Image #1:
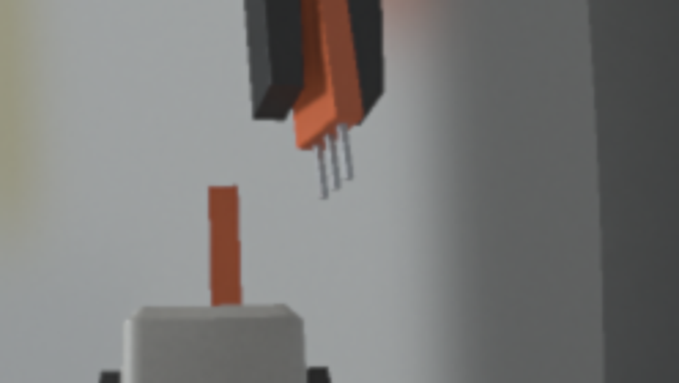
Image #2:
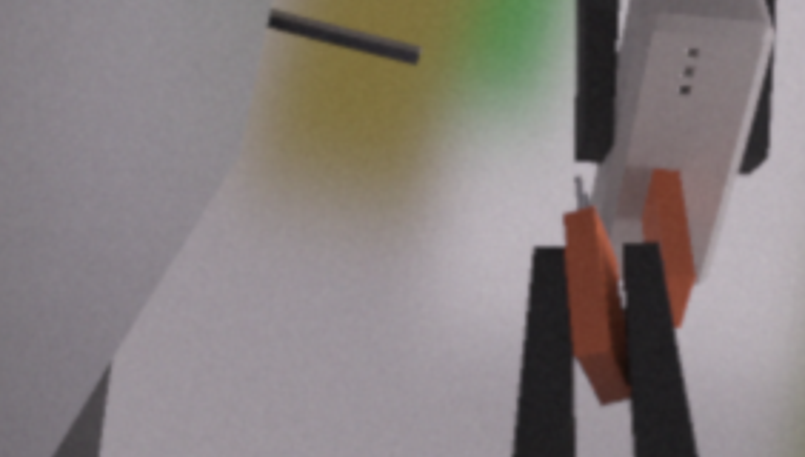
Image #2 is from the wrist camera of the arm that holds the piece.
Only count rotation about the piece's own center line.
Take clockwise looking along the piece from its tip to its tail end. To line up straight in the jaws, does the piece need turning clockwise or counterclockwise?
Counterclockwise

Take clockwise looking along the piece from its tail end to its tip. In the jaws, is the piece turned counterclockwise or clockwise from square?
Counterclockwise

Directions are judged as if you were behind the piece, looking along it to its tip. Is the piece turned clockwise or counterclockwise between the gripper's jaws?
Counterclockwise

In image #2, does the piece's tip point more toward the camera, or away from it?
Away
